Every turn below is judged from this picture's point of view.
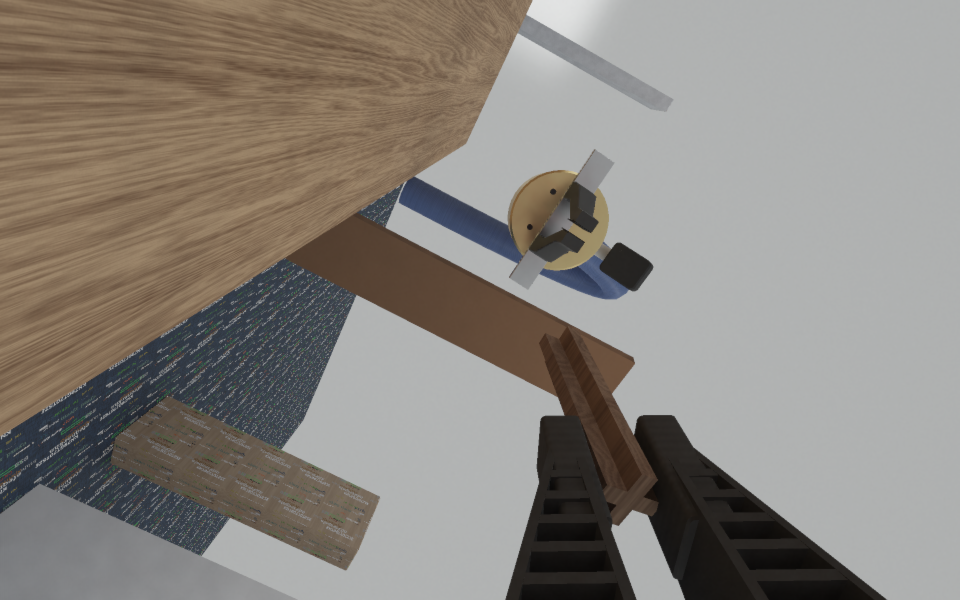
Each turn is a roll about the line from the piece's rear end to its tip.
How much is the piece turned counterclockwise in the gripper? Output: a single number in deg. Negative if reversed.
-26
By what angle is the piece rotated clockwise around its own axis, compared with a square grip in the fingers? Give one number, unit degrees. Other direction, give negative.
+26
